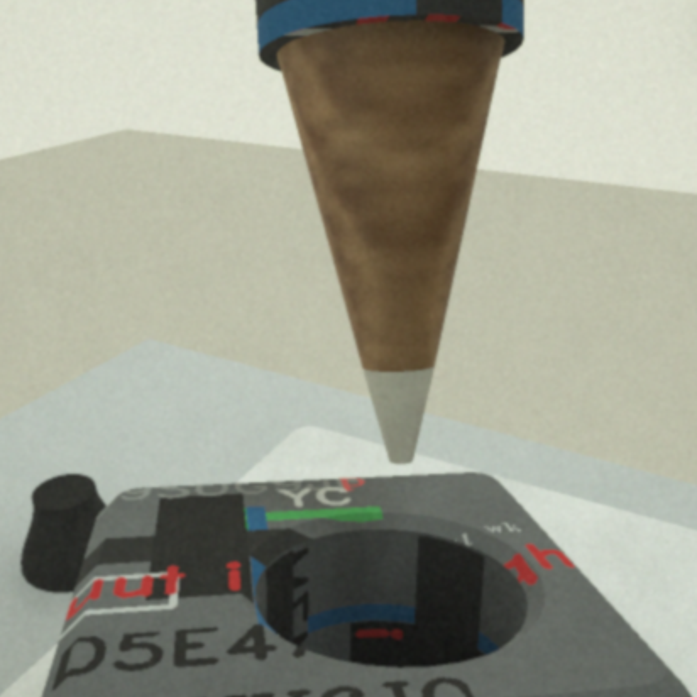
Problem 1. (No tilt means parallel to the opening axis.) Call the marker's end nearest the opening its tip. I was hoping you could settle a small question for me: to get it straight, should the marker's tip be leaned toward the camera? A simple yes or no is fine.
No
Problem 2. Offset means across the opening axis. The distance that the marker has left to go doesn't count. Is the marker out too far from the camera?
Yes
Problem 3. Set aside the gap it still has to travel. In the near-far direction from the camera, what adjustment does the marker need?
Move it nearer the camera.
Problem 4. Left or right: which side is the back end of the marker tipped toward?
Left
